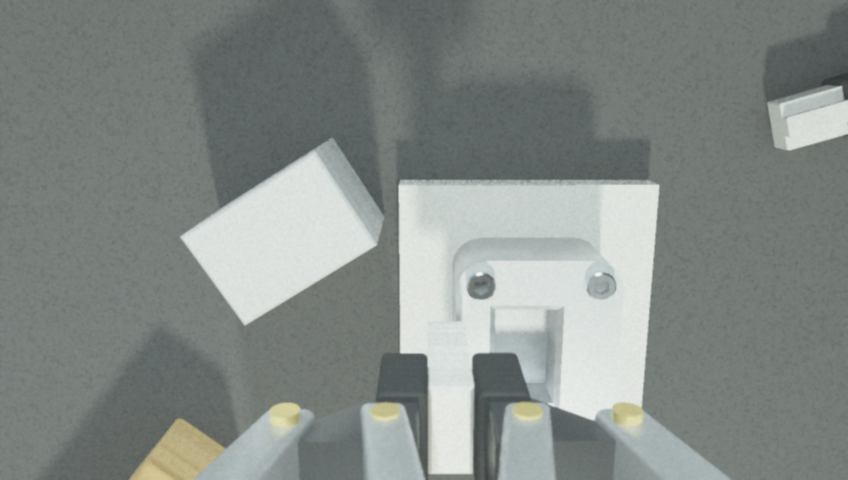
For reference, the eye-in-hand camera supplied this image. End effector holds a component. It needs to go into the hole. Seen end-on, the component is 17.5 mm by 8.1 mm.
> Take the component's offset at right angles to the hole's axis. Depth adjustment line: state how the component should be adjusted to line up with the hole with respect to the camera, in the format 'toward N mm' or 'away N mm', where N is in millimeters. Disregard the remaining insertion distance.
away 5.6 mm
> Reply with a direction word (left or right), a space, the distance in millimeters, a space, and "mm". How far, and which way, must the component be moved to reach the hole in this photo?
right 17.8 mm
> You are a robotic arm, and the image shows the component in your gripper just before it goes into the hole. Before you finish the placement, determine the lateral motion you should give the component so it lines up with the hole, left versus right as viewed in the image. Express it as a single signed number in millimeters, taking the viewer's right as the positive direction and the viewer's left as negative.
+17.8 mm
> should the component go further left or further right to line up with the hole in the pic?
further right
